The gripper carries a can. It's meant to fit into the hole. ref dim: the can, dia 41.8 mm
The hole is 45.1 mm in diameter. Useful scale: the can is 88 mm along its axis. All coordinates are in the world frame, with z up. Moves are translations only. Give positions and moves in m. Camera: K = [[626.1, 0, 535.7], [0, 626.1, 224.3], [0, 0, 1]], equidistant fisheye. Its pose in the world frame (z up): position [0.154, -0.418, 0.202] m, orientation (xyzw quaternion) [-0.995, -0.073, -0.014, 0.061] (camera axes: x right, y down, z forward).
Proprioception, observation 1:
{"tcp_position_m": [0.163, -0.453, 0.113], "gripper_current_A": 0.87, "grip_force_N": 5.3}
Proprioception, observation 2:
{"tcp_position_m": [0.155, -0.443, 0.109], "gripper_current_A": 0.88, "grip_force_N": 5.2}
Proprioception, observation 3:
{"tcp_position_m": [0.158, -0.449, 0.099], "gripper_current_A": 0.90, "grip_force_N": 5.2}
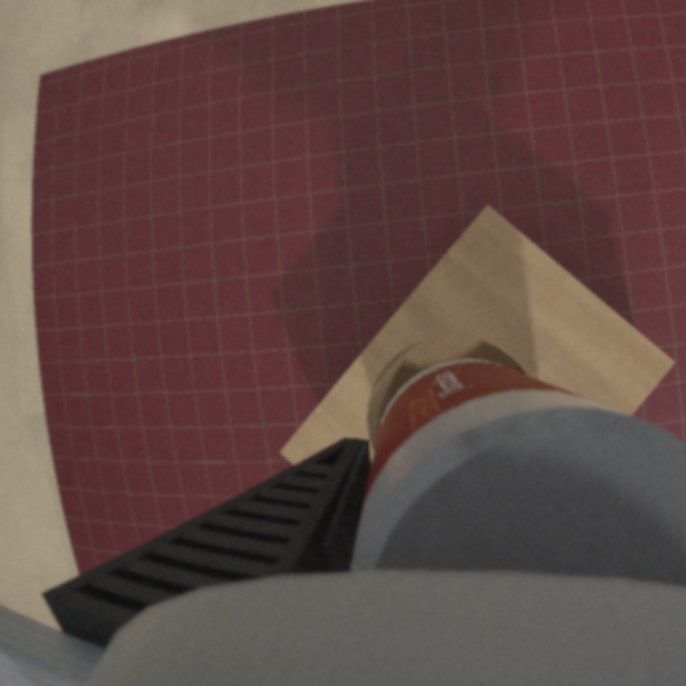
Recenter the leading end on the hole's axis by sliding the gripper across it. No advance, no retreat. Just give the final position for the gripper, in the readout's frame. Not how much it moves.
[0.153, -0.447, 0.099]
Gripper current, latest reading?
0.90 A
